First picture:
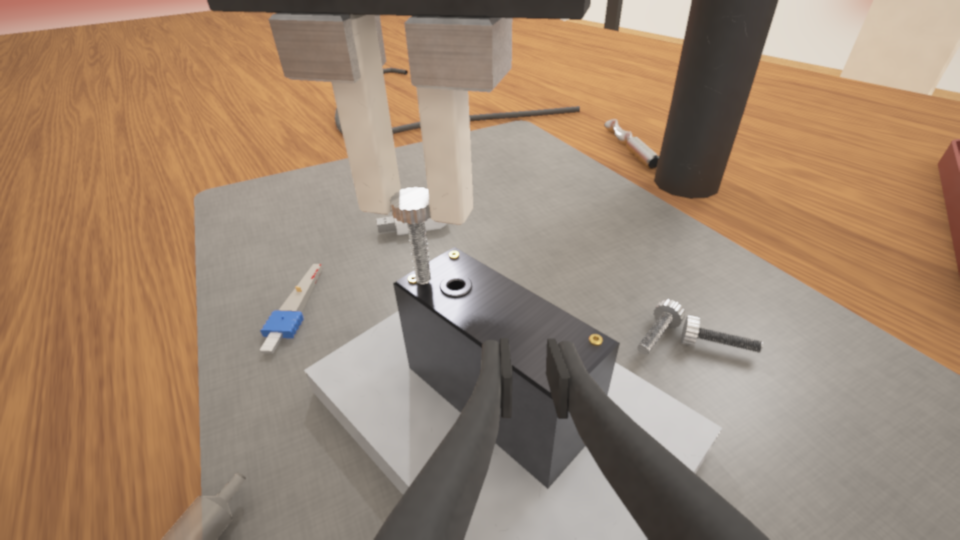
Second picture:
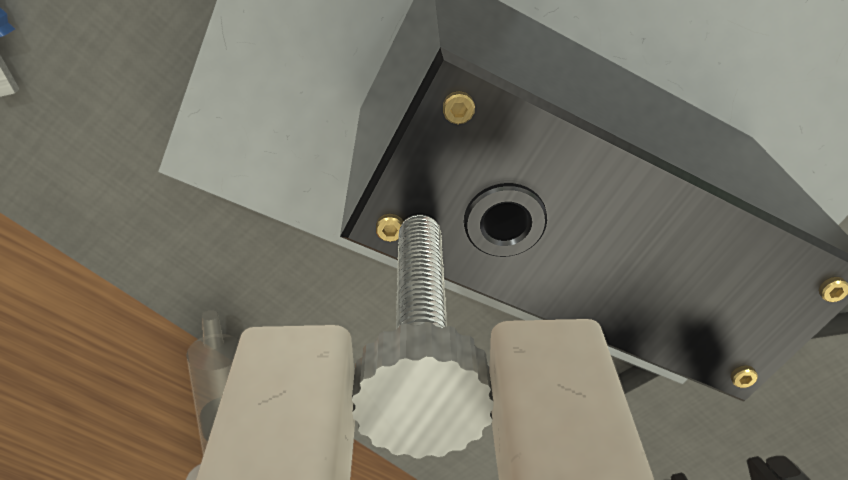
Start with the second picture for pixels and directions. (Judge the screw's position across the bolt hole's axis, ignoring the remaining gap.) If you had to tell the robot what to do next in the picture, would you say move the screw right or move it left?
I'd say move it right.

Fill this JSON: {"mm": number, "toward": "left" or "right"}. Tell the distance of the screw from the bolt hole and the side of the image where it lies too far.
{"mm": 12.1, "toward": "left"}

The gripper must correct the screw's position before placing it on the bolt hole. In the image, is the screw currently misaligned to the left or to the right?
To the left
